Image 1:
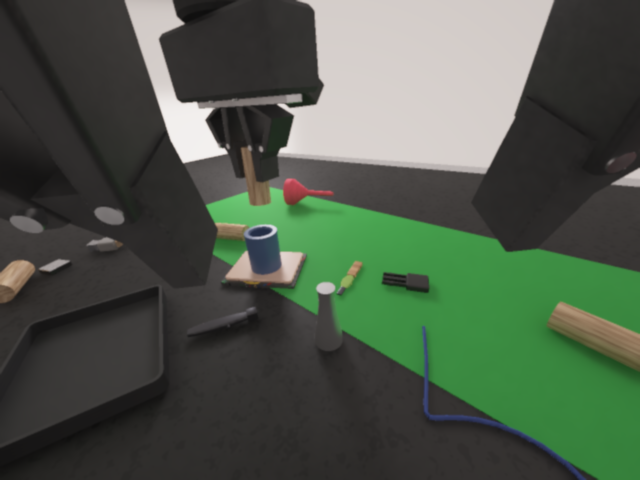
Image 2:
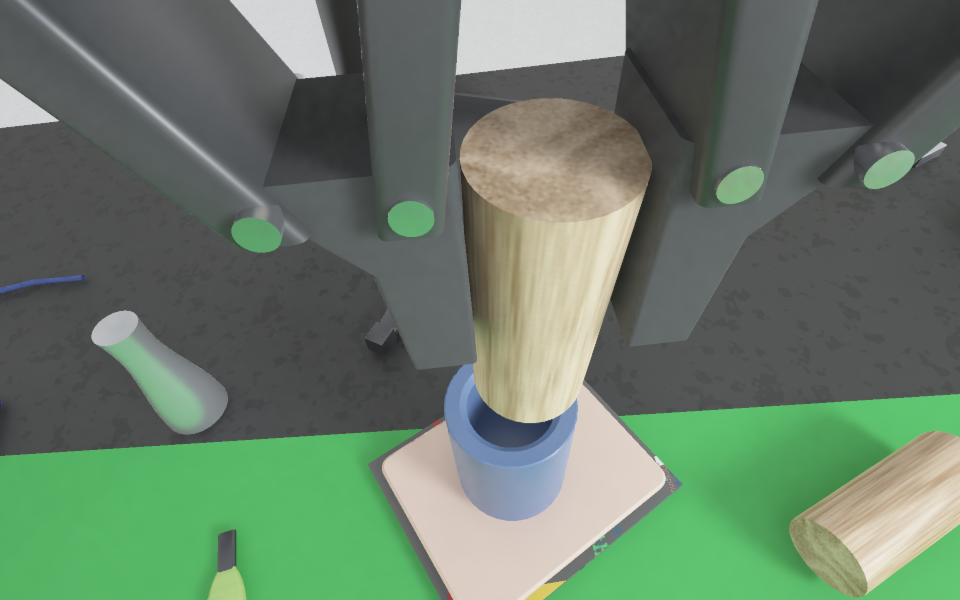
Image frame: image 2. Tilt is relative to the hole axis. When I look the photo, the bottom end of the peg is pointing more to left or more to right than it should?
left
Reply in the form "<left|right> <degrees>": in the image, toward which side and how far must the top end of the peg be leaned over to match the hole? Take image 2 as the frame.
left 2
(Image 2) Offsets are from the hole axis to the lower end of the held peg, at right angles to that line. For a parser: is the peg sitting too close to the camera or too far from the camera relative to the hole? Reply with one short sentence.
It is too close to the camera.
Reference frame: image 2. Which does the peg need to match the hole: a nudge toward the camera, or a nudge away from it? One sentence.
It needs a nudge away from the camera.
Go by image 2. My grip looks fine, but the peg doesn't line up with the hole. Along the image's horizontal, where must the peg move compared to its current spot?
To the left of it.
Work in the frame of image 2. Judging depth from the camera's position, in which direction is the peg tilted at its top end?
Toward the camera's position
